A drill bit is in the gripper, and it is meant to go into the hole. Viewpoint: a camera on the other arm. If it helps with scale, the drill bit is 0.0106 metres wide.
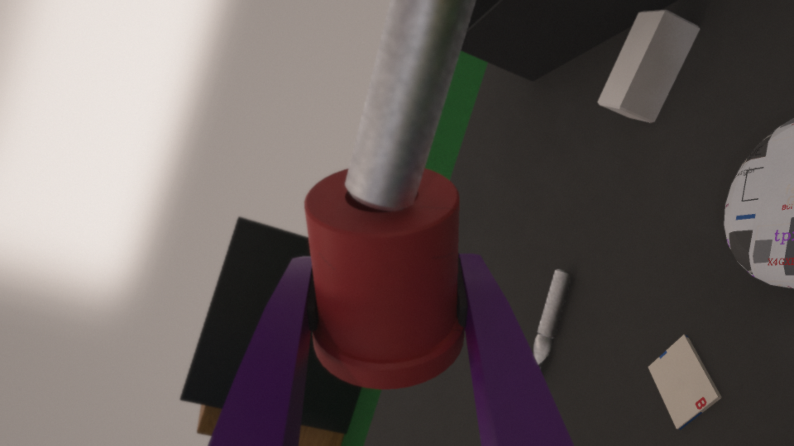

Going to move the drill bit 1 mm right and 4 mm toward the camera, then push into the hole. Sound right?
No. That move goes the wrong way. Tilt the drill bit's back end 17° left and 5° toward the camera, pivoting on its leading end. Move the drill bit 1 mm right and 4 mm away from the camera. Then guide it straight in.
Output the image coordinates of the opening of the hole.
[381, 194]
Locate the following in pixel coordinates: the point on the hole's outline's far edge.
[380, 178]
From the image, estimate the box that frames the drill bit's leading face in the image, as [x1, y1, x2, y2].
[350, 185, 405, 210]
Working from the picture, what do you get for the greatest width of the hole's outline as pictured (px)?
73 px
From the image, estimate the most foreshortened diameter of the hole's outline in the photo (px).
34 px
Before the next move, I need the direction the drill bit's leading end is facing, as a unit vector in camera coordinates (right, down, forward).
[-0.26, 0.87, 0.41]
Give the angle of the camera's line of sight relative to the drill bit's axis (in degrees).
68°
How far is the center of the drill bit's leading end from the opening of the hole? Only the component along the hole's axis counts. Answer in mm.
1 mm
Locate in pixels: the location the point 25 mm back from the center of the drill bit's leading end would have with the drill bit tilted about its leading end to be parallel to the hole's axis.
[368, 22]
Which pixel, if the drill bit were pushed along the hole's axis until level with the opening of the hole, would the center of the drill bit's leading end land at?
[378, 206]
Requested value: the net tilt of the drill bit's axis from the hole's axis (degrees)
18°
